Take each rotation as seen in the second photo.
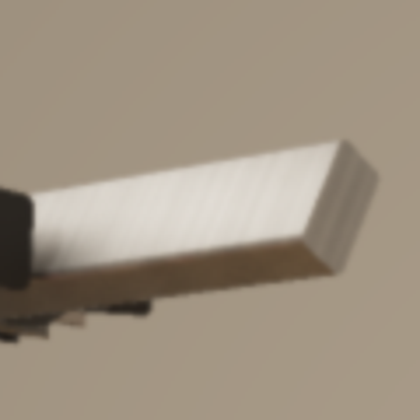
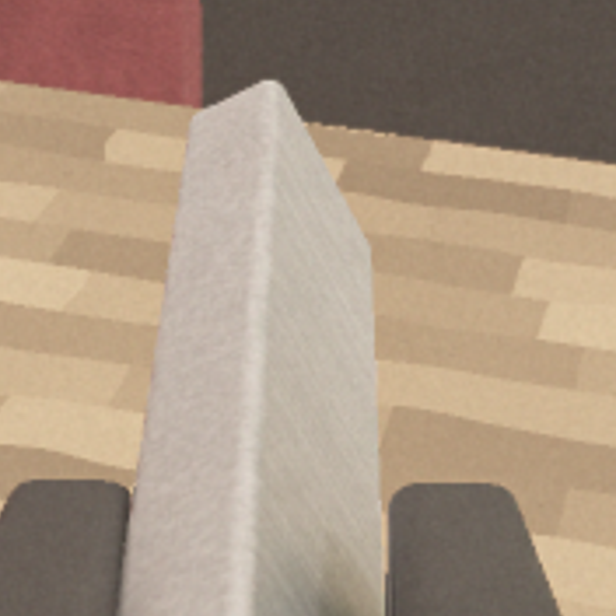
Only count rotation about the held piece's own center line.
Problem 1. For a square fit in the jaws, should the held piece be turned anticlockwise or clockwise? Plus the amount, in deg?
27.4° clockwise
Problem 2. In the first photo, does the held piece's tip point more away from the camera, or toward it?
Toward
